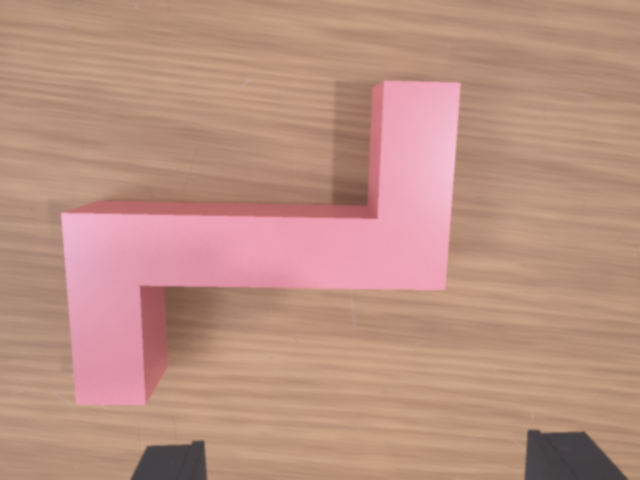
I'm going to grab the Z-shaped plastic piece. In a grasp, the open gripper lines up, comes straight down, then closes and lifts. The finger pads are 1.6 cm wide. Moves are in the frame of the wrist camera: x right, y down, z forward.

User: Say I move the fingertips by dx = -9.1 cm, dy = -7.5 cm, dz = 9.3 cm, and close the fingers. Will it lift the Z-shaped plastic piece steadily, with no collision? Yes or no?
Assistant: No

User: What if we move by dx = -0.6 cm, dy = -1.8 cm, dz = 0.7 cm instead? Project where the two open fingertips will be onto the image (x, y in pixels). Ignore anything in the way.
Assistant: (185, 375) and (482, 366)

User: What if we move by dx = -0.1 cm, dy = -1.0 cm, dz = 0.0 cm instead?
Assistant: (202, 423) and (518, 413)
